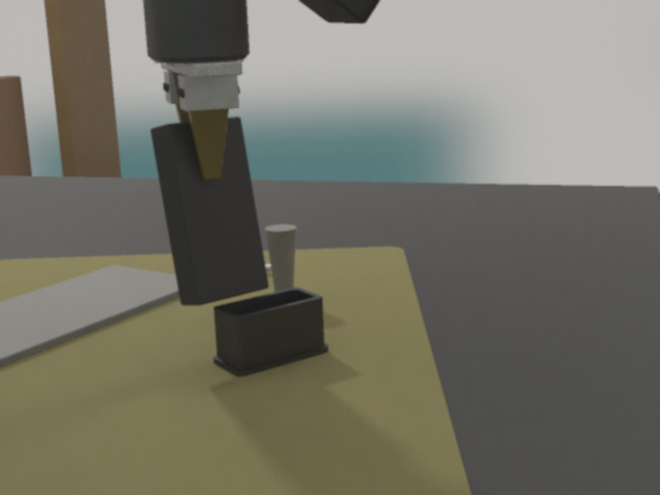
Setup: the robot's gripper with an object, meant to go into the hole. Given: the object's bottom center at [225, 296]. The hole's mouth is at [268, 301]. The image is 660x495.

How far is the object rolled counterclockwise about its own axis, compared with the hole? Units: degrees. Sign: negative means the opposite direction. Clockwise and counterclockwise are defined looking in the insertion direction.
6
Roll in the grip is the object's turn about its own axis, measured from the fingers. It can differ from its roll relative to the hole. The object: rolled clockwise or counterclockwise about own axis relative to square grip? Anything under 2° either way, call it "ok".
counterclockwise
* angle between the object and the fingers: 12°
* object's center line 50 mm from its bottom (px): [209, 203]
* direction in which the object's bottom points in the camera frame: [0.16, 0.98, 0.08]
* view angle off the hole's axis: 73°
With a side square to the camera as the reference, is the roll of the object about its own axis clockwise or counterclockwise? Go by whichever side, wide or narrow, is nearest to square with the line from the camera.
counterclockwise
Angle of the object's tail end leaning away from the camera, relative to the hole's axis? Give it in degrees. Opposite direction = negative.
10
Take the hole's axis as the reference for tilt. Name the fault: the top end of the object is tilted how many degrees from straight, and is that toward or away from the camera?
10 degrees away from the camera
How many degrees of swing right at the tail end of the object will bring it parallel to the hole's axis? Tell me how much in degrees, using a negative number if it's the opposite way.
6
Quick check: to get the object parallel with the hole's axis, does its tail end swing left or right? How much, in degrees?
right, 6°
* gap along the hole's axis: 2.2 mm
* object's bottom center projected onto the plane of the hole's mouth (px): [226, 300]
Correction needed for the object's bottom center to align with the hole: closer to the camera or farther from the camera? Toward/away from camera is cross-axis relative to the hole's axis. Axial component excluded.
closer
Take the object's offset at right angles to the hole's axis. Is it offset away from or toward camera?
Away
